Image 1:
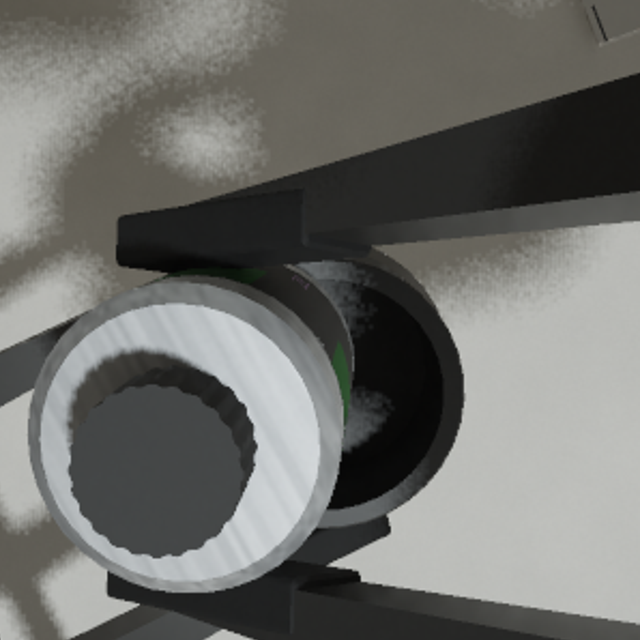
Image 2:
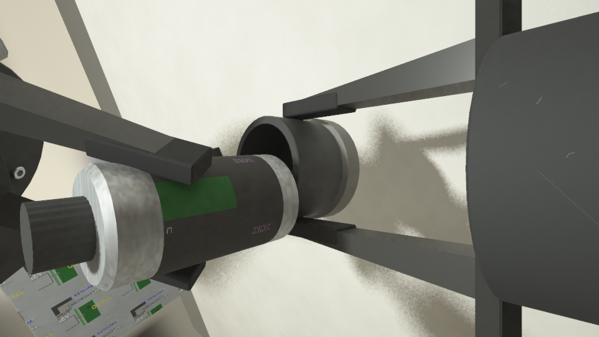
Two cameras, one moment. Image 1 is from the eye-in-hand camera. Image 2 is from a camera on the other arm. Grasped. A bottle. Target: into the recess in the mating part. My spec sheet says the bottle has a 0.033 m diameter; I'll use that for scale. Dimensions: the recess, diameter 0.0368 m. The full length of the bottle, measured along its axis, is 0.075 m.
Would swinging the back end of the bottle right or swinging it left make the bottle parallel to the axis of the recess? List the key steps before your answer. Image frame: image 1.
Leading end at (246, 361)
50 mm back along its center line: (196, 421)
If it were straight, that would be at (234, 435)
The difference has a component of 38.8 px left
At about 8.88 px/mm, that's 38.8 / 8.88 = 4.4 mm
Its back end leans asin(4.4 / 50) = 5° that way, so its leading end points right
Final answer: Right

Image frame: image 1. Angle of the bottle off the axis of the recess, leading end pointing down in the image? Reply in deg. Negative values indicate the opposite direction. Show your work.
Leading end at (246, 361)
50 mm back along its center line: (196, 421)
If it were straight, that would be at (234, 435)
The difference has a component of 11.8 px up in the image
At about 8.64 px/mm, that's 11.8 / 8.64 = 1.4 mm
Its back end leans asin(1.4 / 50) = 2° that way, so its leading end points down in the image
Final answer: 2

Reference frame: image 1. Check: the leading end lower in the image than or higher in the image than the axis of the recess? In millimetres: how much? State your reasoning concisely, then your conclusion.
Leading end at (246, 361), recess at (323, 397)
Gap along the axis ≈ 1.5 mm
Pushed straight in, it lands at (246, 359)
Its miss has a component of 35.8 px up in the image
Scale that way ≈ 6.32 px/mm
Offset = 35.8 / 6.32 = 5.7 mm
Final answer: Higher, 5.7 mm

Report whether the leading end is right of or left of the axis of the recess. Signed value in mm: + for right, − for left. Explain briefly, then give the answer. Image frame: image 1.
Leading end at (246, 361), recess at (323, 397)
Gap along the axis ≈ 1.5 mm
Pushed straight in, it lands at (246, 359)
Its miss has a component of 77.7 px left
Scale that way ≈ 6.47 px/mm
Offset = 77.7 / 6.47 = 12.0 mm
Final answer: -12.0
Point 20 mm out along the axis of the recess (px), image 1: (328, 425)
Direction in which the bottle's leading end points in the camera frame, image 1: [0.20, -0.18, 0.96]
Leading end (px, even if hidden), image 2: (271, 196)
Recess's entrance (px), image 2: (263, 168)
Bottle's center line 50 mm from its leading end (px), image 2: (138, 219)
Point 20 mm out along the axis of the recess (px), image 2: (219, 168)
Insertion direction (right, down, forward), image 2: [0.73, 0.00, 0.68]
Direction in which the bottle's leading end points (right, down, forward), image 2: [0.69, -0.07, 0.72]
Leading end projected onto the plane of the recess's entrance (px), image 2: (274, 196)

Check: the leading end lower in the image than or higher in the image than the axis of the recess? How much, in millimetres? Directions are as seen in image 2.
Lower, 11.3 mm

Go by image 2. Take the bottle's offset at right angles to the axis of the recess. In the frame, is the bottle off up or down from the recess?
down

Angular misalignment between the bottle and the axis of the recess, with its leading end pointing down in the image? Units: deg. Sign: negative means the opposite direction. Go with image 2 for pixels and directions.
-4

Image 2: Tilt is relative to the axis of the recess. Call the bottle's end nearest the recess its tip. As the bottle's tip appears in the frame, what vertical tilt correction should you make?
Tip tilted down
